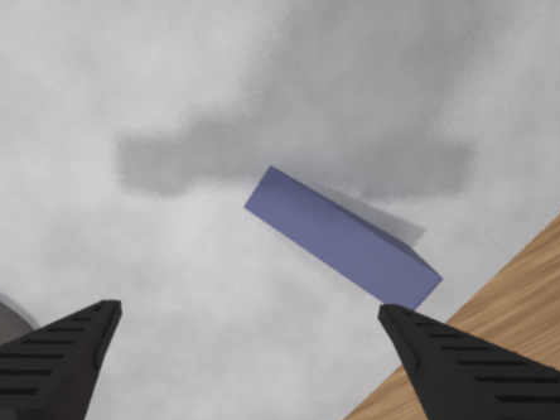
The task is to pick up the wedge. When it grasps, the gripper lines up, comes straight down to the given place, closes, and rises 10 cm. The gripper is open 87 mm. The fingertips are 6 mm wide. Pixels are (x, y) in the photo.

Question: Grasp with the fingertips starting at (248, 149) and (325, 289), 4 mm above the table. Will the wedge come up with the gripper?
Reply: No.
